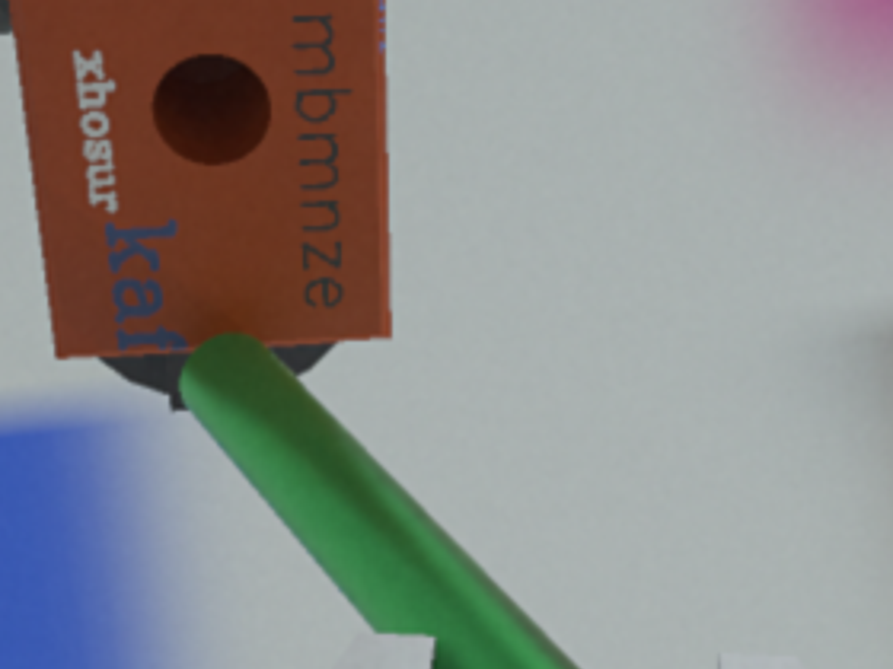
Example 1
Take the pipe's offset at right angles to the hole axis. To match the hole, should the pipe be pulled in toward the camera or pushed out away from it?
Pulled in
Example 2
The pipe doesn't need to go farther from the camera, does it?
No, it doesn't.
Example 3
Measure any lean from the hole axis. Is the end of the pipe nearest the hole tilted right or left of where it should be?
left
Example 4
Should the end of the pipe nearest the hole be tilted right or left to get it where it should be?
right
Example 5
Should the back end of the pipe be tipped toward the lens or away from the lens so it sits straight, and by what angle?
Away from the lens, 5°
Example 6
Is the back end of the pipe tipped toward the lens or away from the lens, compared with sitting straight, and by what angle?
Toward the lens, 5°
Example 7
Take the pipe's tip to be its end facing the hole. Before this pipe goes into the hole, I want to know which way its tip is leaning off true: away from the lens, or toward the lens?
Away from the lens
